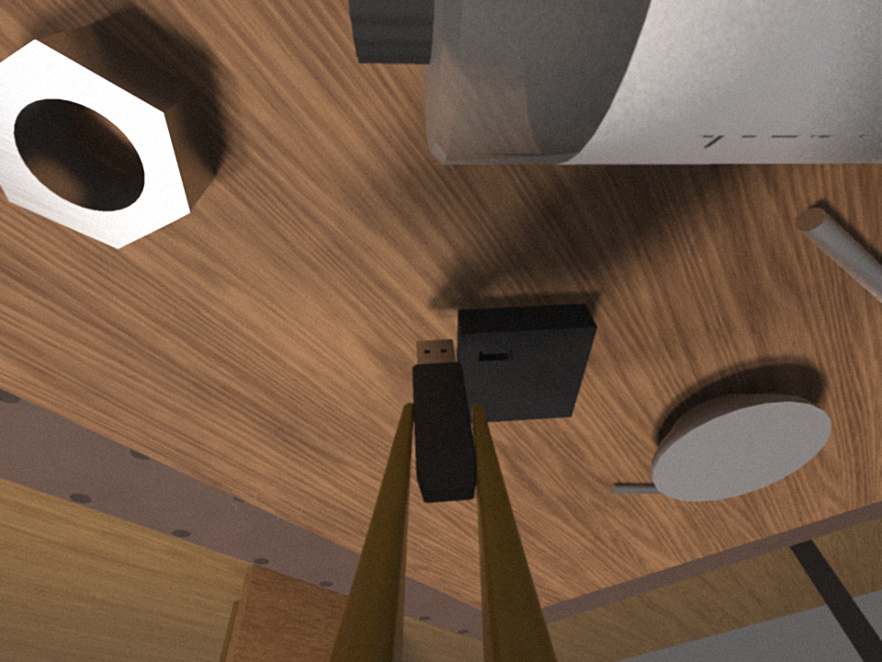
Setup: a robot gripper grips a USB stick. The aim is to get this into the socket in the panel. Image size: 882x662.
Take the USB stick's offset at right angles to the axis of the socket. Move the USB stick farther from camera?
Yes
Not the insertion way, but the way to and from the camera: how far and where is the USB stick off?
11.3 mm too close to the camera
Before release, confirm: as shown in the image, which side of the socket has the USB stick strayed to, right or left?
Left
